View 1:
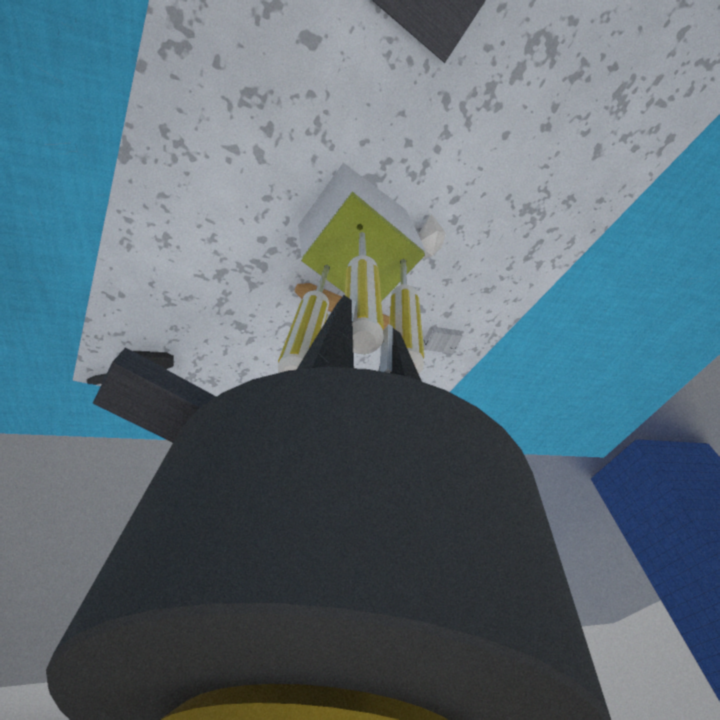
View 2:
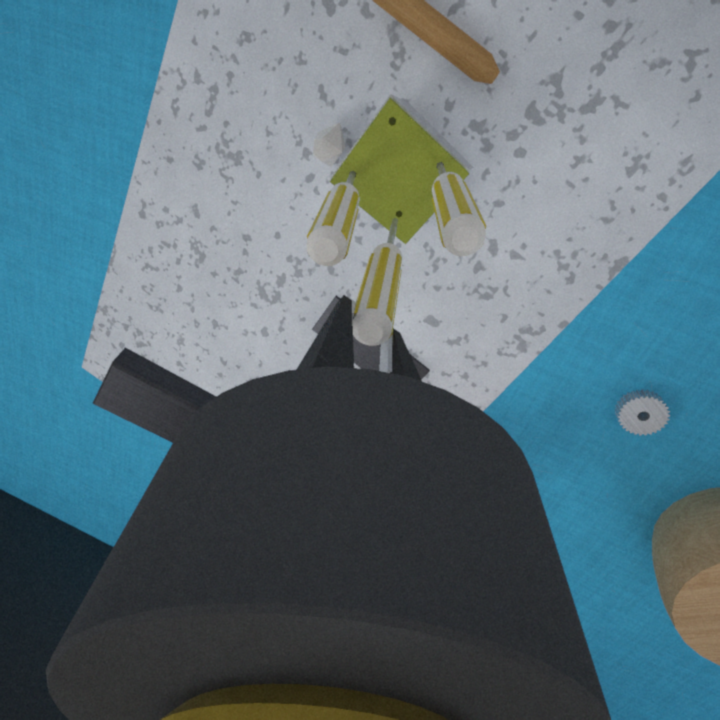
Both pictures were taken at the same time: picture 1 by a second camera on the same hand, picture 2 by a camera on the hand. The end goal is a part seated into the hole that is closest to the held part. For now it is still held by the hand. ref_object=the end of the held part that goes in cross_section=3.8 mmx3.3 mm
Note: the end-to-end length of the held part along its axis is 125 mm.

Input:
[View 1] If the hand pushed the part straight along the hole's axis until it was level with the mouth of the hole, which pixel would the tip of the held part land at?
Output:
(363, 227)
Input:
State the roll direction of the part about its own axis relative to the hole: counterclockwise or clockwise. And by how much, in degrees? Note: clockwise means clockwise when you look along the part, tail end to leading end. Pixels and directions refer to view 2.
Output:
Unclear from this view: probably between 27° clockwise and 11° counterclockwise. I'd look again from closer, or from another side.
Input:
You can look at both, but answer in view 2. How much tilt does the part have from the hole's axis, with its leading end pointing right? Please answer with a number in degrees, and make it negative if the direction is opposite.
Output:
4
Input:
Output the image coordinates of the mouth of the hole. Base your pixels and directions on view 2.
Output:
(399, 214)
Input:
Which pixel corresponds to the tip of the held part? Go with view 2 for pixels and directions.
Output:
(395, 220)
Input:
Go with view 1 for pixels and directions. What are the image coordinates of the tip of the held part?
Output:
(362, 234)
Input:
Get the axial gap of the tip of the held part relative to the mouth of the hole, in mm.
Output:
13.6 mm
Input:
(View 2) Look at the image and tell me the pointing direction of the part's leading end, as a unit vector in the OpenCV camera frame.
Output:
[0.14, -0.59, 0.80]
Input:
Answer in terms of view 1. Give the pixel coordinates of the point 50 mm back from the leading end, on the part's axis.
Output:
(362, 266)
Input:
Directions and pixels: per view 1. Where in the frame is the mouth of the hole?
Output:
(359, 227)
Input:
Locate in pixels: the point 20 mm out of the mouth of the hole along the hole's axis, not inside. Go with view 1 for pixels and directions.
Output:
(357, 237)
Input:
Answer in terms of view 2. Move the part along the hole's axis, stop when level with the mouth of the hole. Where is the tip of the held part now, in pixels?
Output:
(395, 213)
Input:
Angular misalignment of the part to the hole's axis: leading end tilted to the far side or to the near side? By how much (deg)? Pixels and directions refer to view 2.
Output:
near side, 1°
